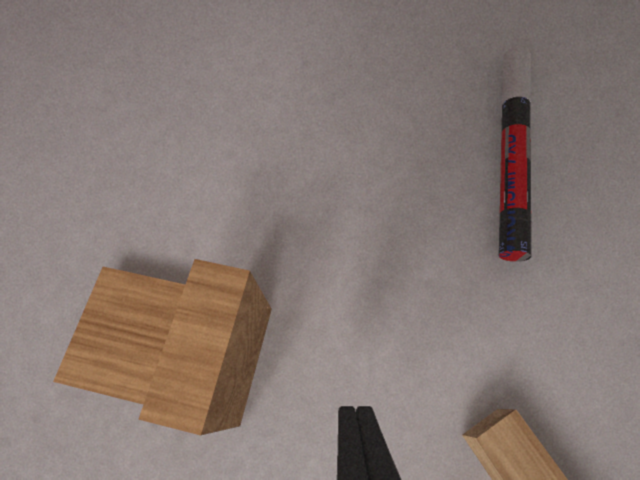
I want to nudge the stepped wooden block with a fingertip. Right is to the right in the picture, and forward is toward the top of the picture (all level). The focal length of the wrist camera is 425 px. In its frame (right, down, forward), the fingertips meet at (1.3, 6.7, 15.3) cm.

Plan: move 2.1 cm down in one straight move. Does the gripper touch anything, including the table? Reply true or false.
false

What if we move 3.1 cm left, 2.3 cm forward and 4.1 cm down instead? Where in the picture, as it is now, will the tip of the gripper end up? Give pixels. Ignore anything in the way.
(283, 367)

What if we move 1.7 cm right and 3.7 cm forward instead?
(396, 322)

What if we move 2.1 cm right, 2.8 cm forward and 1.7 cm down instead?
(400, 350)

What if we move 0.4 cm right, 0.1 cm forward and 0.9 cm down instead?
(363, 422)

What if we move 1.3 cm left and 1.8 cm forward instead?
(319, 375)

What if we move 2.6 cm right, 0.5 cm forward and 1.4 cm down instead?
(417, 411)
